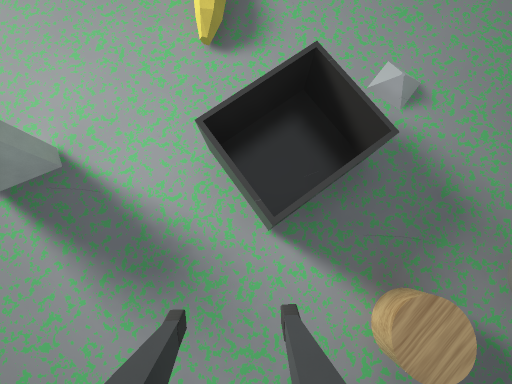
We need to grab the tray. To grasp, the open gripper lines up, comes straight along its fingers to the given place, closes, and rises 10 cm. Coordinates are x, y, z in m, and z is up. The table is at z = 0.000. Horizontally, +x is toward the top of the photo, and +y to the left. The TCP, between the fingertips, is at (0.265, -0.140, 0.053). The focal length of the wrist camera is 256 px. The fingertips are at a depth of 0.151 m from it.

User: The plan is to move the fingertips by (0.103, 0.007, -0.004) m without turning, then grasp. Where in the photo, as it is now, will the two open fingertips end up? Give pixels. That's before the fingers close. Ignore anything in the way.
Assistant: (185, 155) and (266, 152)

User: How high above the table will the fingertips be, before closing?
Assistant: 0.050 m

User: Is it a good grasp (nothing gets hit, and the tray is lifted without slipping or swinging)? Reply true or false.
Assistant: true

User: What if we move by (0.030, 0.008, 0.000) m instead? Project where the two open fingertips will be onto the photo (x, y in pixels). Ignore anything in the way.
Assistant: (175, 267) and (266, 262)

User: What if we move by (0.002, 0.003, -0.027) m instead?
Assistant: (193, 305) and (273, 301)

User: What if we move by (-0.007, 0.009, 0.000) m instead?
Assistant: (170, 332) and (265, 327)

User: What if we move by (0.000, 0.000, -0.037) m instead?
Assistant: (199, 305) and (276, 301)

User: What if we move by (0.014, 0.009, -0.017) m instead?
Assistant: (180, 288) and (264, 284)
